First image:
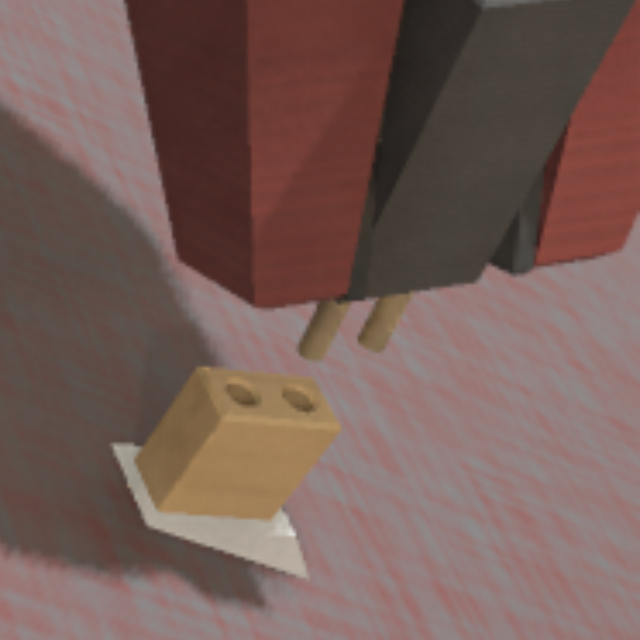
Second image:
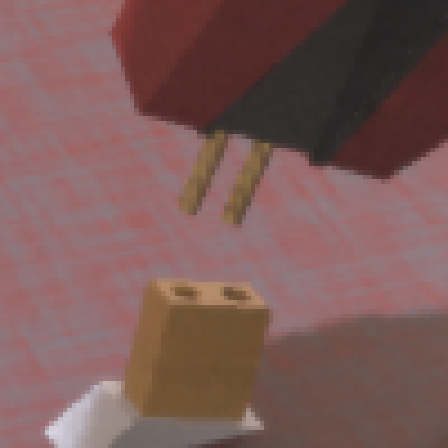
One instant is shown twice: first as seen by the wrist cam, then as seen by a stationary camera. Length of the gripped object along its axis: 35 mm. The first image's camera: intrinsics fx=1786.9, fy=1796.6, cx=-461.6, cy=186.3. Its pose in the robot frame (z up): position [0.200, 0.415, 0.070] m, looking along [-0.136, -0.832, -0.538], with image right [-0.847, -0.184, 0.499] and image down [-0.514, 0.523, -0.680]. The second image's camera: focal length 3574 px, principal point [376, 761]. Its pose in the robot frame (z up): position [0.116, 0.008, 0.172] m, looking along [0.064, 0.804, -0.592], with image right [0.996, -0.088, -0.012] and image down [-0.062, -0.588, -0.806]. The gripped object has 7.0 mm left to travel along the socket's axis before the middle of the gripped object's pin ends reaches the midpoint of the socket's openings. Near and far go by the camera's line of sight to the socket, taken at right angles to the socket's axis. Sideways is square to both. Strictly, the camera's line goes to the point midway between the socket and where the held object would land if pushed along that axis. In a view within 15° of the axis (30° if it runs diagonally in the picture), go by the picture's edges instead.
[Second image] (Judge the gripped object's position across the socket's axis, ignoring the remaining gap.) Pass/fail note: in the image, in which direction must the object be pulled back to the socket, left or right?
Right

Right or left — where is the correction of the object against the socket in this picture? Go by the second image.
Right

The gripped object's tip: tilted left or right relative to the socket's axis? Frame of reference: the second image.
left

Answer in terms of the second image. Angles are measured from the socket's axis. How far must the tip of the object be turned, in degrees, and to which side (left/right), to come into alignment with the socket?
9.6 degrees, right

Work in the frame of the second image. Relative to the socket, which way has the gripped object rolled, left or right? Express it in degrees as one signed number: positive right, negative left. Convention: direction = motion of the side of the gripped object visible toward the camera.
7.0

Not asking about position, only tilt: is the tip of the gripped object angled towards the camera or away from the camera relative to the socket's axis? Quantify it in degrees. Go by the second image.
towards, 6.8 degrees

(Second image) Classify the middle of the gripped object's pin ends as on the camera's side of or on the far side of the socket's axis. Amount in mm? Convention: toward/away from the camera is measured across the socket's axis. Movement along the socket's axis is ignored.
far side, 0.4 mm

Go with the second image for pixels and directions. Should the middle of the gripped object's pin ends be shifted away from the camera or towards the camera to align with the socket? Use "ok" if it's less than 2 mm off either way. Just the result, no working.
ok
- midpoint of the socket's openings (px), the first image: [271, 395]
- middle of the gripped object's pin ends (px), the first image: [341, 347]
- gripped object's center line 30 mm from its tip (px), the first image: [502, 29]
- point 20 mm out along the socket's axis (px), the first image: [409, 205]
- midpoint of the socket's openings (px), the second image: [210, 293]
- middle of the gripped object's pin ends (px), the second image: [208, 216]
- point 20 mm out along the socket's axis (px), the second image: [262, 89]
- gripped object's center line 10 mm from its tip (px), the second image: [252, 116]
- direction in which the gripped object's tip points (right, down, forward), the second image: [-0.41, 0.84, 0.35]
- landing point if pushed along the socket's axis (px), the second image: [190, 286]
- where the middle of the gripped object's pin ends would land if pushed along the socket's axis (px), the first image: [294, 409]

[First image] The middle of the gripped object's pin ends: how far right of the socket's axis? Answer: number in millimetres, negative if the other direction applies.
2.0

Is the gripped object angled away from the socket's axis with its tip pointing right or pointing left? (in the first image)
right

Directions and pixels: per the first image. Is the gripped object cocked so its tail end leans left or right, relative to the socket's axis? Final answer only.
left

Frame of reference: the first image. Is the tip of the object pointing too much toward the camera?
No

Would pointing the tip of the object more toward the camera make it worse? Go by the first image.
No
